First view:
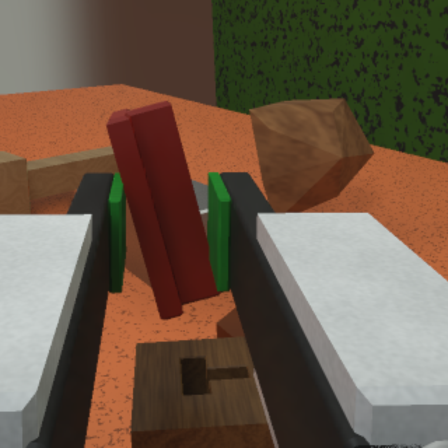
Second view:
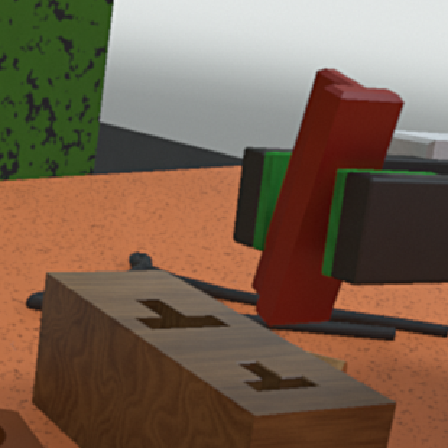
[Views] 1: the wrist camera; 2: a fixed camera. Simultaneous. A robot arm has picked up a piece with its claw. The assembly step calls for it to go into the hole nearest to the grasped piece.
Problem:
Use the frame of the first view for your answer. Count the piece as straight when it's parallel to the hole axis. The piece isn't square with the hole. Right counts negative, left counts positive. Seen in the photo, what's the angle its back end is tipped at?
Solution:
12°

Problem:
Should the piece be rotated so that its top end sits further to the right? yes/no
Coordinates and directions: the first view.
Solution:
yes

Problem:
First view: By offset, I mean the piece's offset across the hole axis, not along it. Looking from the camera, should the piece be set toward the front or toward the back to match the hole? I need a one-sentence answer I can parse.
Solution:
It should be set toward the front.

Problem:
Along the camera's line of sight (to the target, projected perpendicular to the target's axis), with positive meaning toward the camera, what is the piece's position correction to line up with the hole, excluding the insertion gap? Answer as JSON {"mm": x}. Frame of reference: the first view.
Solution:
{"mm": 4}

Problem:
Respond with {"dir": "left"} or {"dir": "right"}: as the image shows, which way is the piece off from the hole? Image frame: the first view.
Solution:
{"dir": "left"}
